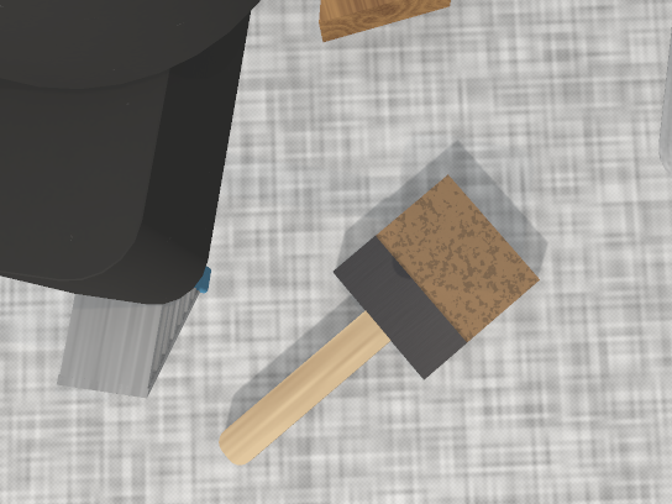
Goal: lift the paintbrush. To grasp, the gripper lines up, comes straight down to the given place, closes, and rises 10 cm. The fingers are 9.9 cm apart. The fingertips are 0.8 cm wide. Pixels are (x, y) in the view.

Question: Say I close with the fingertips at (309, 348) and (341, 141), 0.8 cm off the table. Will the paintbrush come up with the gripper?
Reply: No
